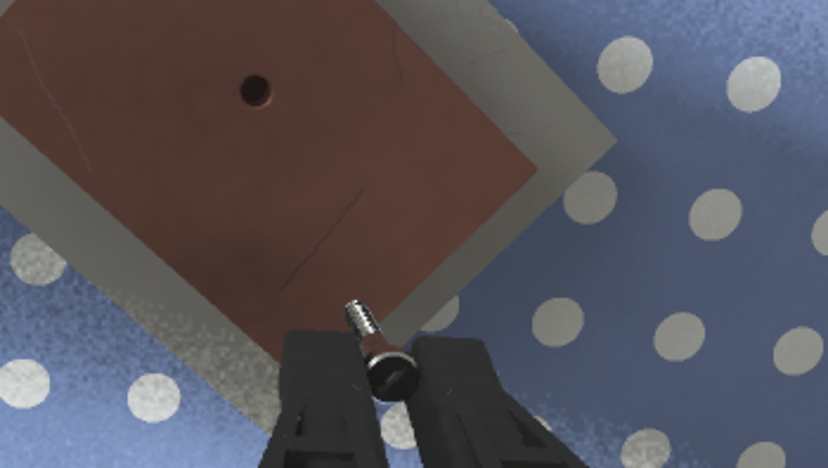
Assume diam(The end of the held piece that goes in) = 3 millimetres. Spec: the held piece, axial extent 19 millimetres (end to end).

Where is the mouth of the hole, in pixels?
[256, 91]

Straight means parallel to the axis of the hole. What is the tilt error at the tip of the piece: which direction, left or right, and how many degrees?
Right, 2°

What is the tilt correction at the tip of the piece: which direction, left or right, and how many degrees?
Left, 2°

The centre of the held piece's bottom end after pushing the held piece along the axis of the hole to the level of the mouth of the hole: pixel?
[324, 261]

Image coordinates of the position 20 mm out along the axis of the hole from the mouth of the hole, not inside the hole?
[281, 121]

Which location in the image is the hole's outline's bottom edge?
[255, 107]

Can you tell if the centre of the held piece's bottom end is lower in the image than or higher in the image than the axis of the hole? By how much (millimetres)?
Lower, 22.8 mm

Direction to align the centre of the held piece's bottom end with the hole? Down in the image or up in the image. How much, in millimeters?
Up, 22.8 mm

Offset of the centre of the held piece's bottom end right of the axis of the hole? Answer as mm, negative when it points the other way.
9.5

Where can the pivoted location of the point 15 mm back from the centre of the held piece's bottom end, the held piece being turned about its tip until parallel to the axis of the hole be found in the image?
[389, 364]

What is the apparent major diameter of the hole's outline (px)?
31 px

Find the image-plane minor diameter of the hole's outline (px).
30 px

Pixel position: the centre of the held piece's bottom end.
[355, 311]

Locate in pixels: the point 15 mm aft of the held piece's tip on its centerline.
[384, 364]

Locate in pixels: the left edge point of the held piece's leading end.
[342, 312]
